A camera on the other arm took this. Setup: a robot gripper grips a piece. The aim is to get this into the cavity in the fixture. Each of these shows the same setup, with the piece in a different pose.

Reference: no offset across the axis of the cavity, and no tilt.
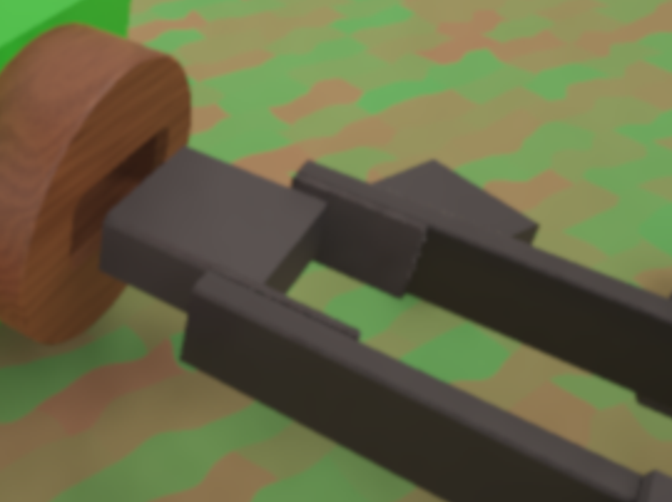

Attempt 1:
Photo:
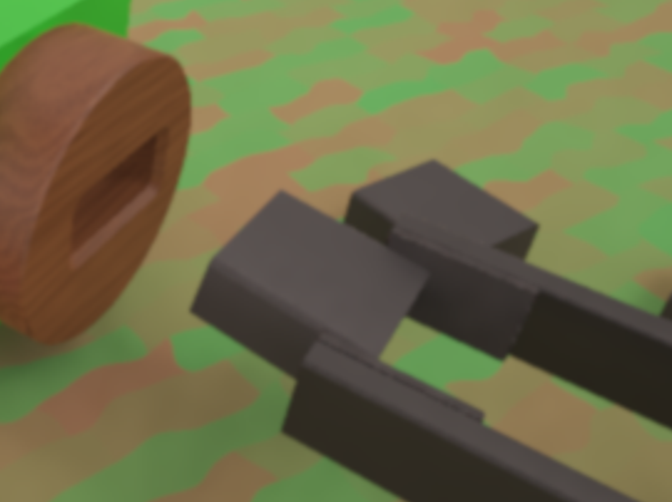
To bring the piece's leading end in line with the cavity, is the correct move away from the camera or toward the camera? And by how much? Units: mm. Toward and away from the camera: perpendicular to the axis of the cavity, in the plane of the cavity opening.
0.1 mm away

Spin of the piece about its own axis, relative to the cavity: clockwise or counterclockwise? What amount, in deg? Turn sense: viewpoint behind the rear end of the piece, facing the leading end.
5 degrees clockwise

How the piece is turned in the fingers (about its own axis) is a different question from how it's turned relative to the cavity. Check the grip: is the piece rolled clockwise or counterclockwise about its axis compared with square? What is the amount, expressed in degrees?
5 degrees clockwise
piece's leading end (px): (236, 248)
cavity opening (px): (121, 195)

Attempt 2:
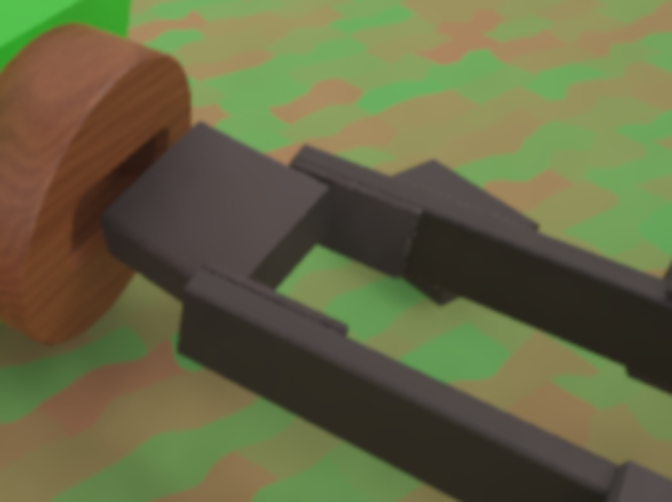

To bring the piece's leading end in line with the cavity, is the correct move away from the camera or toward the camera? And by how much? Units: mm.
8.2 mm toward

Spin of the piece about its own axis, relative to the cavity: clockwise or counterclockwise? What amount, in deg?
21 degrees counterclockwise

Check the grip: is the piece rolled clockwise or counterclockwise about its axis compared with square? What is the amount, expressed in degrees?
16 degrees counterclockwise
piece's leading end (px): (156, 187)
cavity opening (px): (121, 195)

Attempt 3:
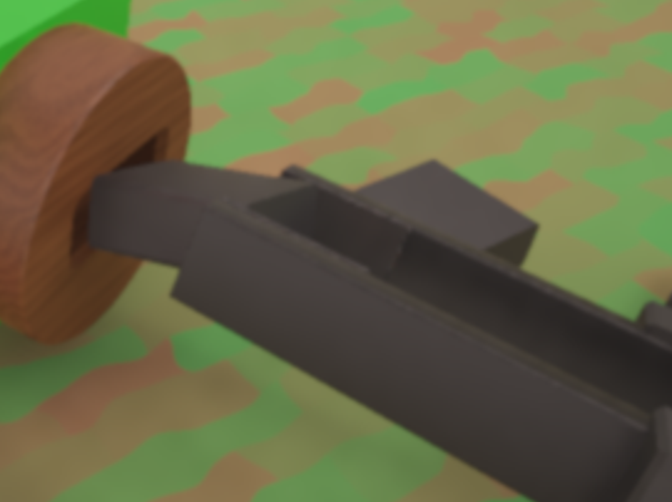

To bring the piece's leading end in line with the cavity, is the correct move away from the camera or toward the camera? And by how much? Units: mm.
0.0 mm

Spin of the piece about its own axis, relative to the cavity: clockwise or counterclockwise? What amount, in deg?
21 degrees clockwise

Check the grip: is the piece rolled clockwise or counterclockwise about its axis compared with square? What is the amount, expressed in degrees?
1 degree clockwise
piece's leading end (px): (134, 201)
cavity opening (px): (121, 195)

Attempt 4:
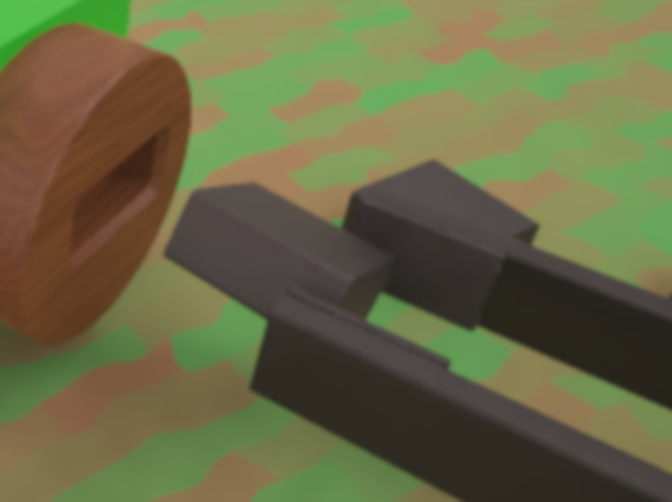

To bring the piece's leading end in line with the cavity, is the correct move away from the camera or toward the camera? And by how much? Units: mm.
0.1 mm toward

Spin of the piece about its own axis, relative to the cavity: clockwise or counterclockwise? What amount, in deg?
25 degrees clockwise

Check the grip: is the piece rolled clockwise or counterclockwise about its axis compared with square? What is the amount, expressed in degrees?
21 degrees clockwise
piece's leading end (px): (212, 217)
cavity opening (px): (121, 195)

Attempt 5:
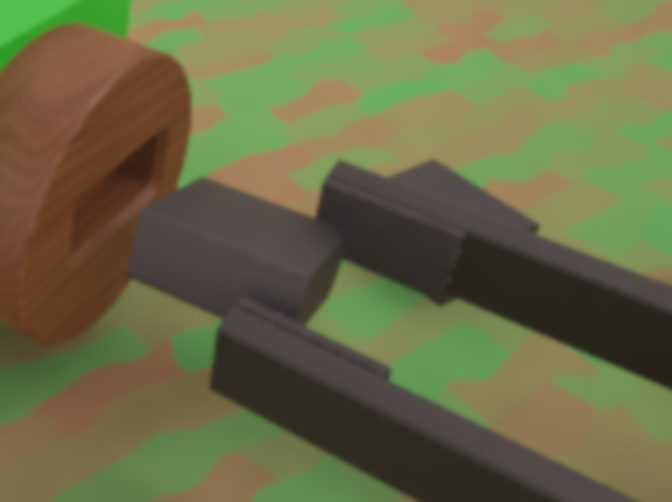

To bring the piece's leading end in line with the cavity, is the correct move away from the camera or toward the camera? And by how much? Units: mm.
1.7 mm away

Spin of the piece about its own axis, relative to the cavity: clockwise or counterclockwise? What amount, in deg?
18 degrees clockwise

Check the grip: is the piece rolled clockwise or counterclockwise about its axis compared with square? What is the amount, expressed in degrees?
27 degrees clockwise
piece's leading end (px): (166, 223)
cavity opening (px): (121, 195)
